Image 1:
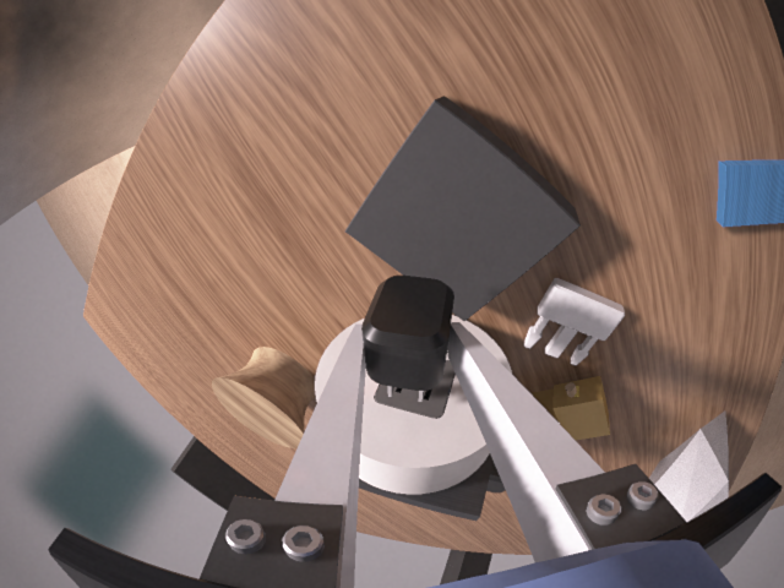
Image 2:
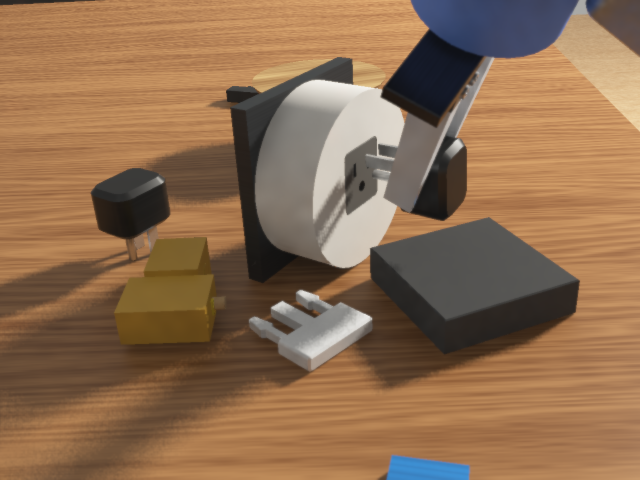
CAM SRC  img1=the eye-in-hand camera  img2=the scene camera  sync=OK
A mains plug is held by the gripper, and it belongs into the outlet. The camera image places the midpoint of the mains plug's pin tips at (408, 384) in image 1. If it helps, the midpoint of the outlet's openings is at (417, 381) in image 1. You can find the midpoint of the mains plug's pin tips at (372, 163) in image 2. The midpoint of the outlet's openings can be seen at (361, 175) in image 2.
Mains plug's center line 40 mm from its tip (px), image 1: (410, 314)
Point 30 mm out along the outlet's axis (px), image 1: (420, 334)
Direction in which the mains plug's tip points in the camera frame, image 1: [0.01, 0.79, 0.62]
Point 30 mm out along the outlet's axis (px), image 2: (414, 187)
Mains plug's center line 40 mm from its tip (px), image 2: (446, 179)
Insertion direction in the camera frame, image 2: [-0.83, -0.23, 0.51]
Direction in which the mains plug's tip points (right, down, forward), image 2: [-0.84, -0.23, 0.50]
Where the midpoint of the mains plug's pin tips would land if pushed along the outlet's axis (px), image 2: (363, 161)
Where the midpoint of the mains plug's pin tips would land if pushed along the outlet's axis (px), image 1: (408, 391)

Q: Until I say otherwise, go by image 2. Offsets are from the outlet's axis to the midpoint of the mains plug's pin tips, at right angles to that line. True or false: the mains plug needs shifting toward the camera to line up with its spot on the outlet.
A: False

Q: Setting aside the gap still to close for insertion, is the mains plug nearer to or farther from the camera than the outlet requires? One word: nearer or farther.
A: nearer

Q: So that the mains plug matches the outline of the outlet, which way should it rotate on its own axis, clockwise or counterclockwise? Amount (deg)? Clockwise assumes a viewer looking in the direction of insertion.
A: Clockwise, 7 degrees

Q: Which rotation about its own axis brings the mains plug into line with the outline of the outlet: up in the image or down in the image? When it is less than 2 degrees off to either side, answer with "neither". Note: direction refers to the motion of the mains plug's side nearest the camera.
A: Up
